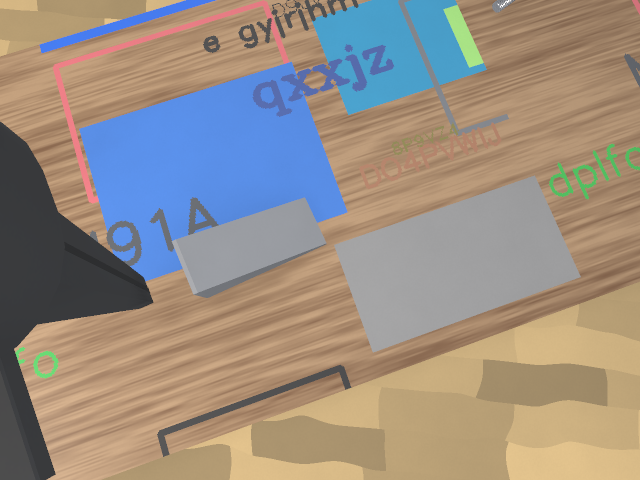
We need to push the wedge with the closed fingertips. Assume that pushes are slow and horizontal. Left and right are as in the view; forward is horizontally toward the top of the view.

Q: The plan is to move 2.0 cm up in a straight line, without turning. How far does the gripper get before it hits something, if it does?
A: All the way
